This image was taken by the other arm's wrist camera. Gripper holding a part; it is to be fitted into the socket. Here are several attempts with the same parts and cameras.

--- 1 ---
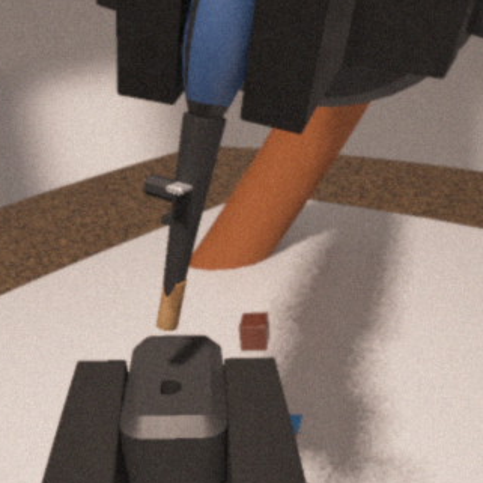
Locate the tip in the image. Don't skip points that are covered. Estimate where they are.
(166, 325)
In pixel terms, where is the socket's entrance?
(168, 387)

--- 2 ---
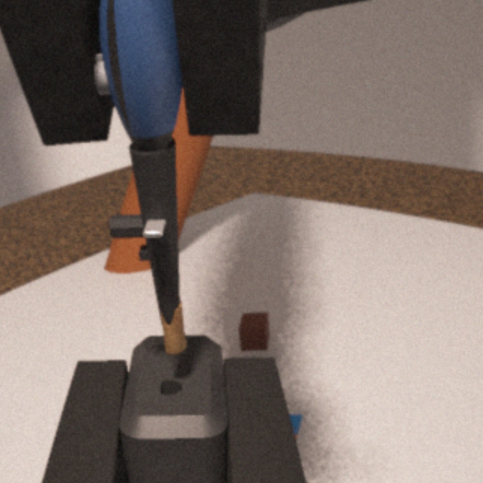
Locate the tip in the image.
(173, 346)
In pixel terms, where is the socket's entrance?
(168, 387)

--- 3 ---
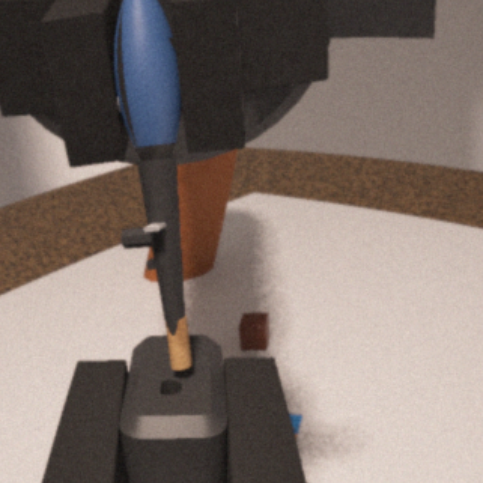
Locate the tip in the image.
(180, 365)
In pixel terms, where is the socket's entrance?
(168, 387)

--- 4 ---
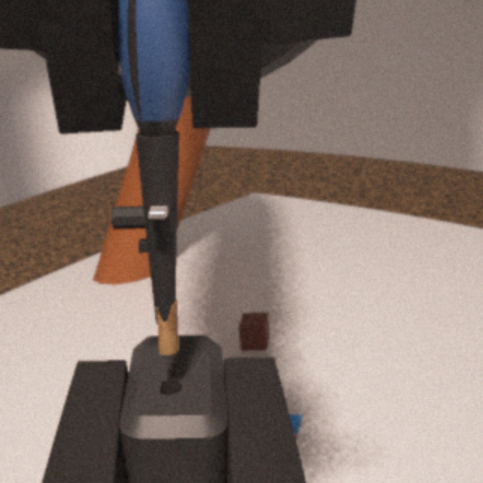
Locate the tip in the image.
(166, 349)
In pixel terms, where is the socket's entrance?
(168, 387)

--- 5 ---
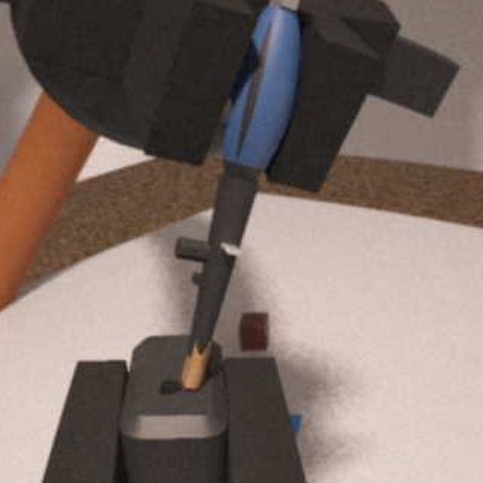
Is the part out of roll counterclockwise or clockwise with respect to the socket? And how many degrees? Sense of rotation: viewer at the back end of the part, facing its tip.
counterclockwise, 10 degrees
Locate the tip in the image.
(189, 383)
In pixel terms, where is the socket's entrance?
(168, 387)

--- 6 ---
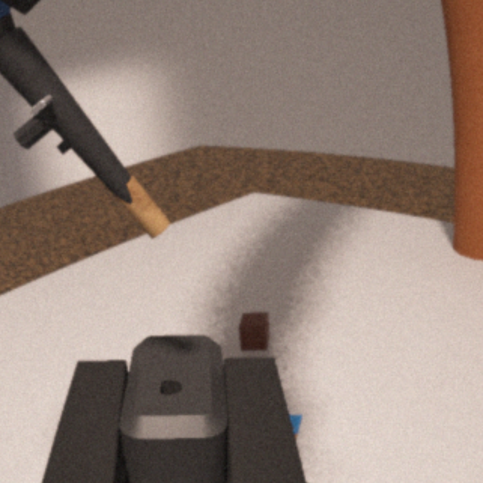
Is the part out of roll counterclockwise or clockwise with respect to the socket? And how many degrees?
clockwise, 4 degrees
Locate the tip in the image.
(159, 230)
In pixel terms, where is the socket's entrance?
(168, 387)

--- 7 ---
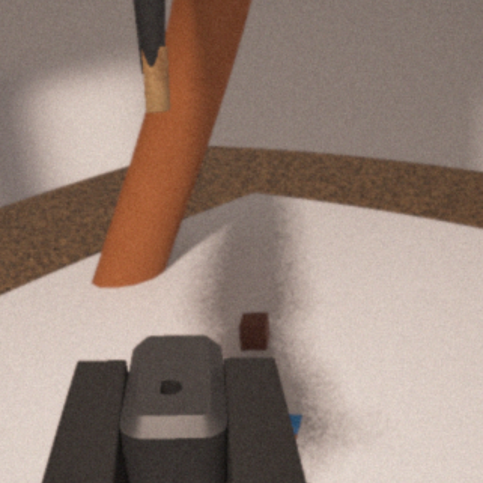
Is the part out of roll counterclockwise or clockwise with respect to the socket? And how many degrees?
clockwise, 2 degrees
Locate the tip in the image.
(155, 110)
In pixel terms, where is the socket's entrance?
(168, 387)
